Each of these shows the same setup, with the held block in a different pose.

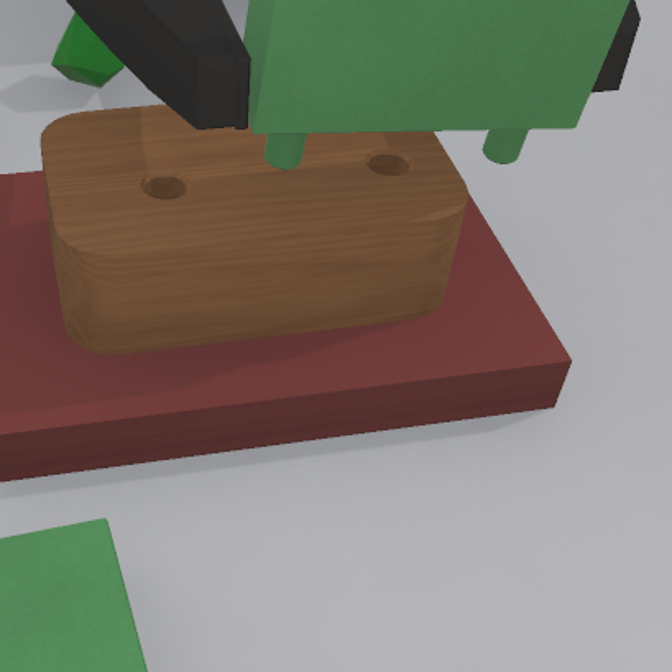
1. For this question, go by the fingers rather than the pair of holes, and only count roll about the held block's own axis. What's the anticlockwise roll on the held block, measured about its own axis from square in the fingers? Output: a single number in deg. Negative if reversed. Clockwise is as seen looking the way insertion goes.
0
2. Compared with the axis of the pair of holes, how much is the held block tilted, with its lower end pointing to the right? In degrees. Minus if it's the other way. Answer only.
-5
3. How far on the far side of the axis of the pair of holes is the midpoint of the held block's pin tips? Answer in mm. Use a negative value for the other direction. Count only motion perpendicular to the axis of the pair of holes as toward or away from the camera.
5.1
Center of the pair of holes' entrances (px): [279, 173]
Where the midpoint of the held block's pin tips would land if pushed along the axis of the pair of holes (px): [391, 168]
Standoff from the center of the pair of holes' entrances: 2.2 mm

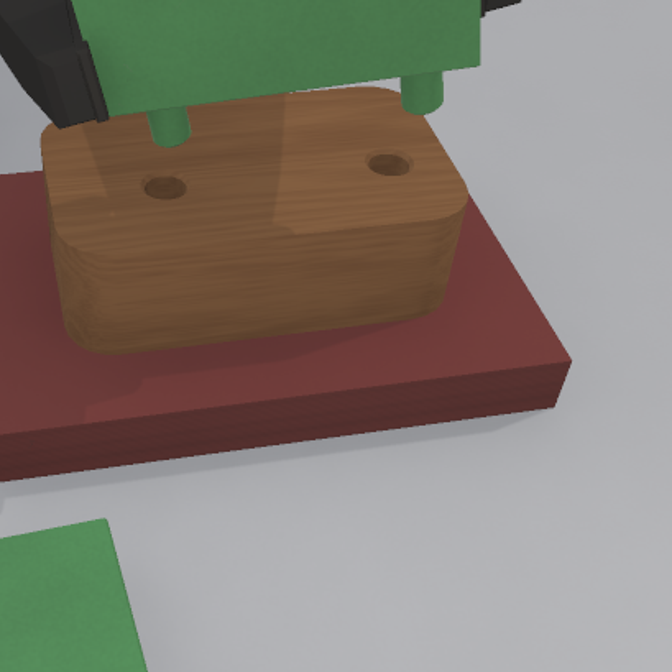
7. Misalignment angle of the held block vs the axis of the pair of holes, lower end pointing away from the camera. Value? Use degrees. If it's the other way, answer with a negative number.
3
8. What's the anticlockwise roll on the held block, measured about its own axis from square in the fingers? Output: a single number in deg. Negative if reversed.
-14
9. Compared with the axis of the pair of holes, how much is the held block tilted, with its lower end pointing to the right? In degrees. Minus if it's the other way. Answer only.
12
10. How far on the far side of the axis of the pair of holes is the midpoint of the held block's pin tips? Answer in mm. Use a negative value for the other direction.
-6.7
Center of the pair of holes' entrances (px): [279, 173]
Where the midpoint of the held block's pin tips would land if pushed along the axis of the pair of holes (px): [287, 195]
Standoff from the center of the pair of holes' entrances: 14.5 mm

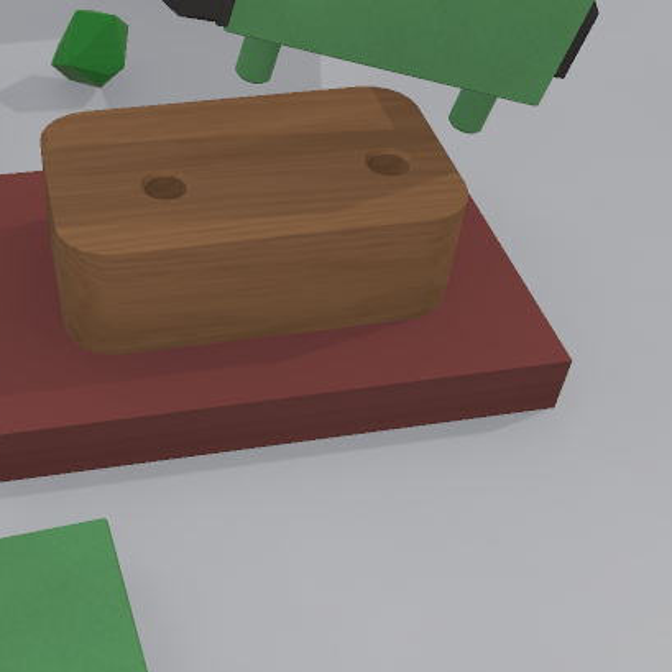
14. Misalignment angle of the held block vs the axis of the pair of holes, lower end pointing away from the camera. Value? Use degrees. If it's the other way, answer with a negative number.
-4
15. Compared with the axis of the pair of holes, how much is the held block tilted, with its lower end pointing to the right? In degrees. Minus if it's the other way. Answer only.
-13
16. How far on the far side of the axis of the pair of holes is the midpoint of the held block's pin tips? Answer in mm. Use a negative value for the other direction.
15.1
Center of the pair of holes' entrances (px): [279, 173]
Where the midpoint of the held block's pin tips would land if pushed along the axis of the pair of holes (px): [355, 133]
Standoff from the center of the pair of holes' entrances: 6.7 mm

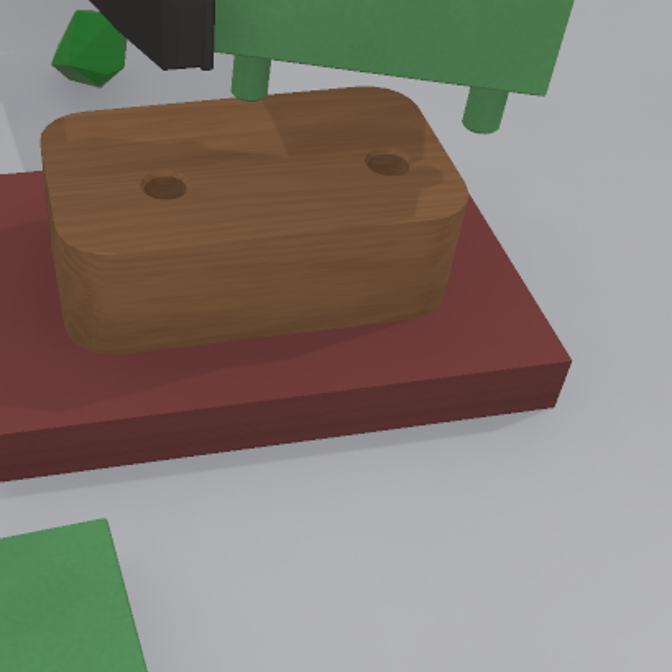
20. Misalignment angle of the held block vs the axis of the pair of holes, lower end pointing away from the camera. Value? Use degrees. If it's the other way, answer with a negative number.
-6
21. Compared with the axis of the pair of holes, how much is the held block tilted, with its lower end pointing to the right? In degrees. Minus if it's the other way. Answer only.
-2
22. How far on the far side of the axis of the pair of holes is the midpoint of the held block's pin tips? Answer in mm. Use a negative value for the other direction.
9.4
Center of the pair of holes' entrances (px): [279, 173]
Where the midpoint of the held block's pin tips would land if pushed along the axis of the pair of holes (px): [357, 151]
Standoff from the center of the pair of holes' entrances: 8.3 mm

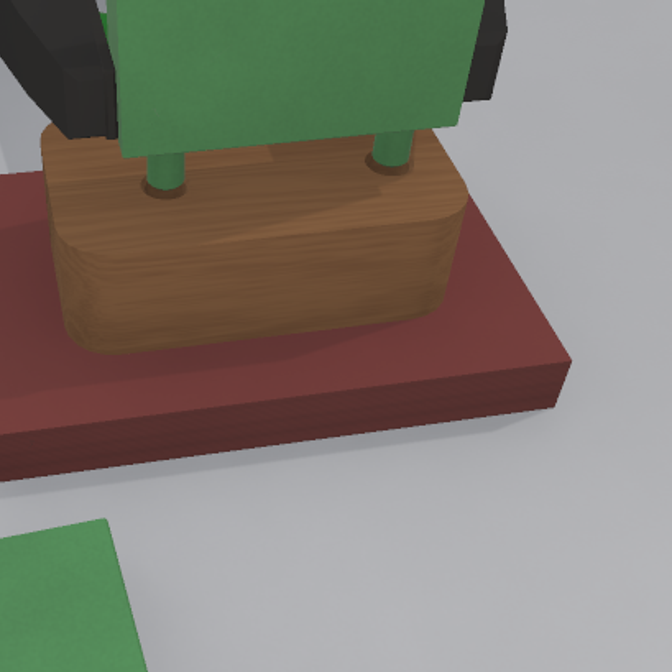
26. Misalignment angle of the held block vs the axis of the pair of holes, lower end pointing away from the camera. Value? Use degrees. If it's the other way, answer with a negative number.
0
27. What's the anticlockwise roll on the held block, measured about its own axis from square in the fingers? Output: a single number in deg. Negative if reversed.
0
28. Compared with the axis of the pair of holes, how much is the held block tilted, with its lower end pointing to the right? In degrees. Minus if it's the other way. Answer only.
0
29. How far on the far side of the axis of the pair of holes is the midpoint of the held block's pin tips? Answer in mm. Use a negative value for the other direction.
0.0
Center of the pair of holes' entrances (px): [279, 173]
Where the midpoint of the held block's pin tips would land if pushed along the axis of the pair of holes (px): [279, 173]
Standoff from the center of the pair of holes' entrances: 0.7 mm

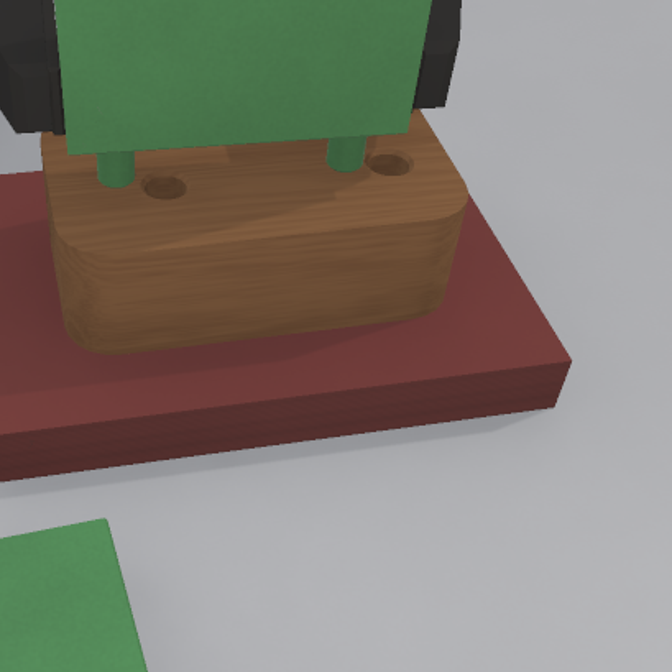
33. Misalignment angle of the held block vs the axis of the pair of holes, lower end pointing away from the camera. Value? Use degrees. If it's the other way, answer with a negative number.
0
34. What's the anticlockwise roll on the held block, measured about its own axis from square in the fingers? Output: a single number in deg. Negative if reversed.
0
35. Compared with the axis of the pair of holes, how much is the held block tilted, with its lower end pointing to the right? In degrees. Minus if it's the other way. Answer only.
0
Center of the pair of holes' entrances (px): [279, 173]
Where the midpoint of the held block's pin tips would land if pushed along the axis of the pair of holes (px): [231, 172]
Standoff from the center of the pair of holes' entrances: 0.2 mm

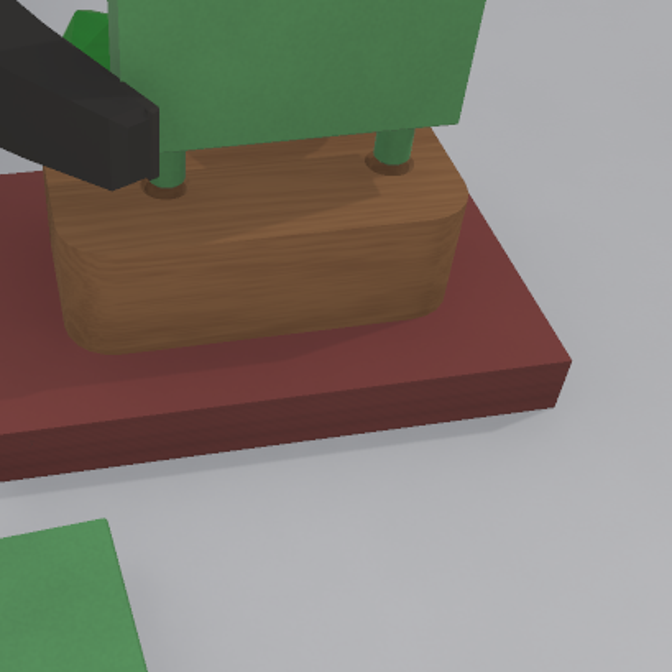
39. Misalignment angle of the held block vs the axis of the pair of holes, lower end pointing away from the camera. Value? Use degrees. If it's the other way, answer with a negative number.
0
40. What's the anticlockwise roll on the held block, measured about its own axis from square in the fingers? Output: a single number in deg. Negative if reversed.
-27
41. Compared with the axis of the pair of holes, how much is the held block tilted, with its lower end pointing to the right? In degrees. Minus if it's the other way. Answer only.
0
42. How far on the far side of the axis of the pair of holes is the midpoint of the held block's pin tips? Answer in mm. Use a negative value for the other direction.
0.0
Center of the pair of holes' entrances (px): [279, 173]
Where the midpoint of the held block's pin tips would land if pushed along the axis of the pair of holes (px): [280, 173]
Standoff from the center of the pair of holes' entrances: 1.1 mm

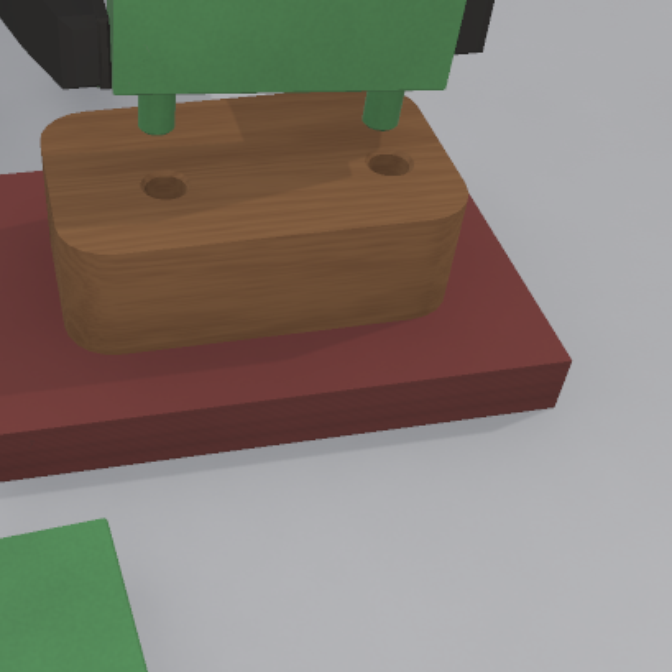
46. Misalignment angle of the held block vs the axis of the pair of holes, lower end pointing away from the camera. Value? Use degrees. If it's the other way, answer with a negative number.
-4
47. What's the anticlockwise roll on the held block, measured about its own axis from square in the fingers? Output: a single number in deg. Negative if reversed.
-3
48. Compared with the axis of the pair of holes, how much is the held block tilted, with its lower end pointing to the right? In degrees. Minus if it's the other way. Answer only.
-2
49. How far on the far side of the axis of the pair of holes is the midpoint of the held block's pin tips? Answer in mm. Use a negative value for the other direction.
7.9
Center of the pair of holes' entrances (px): [279, 173]
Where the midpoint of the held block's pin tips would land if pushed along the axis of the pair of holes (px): [267, 148]
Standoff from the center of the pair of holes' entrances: 4.6 mm
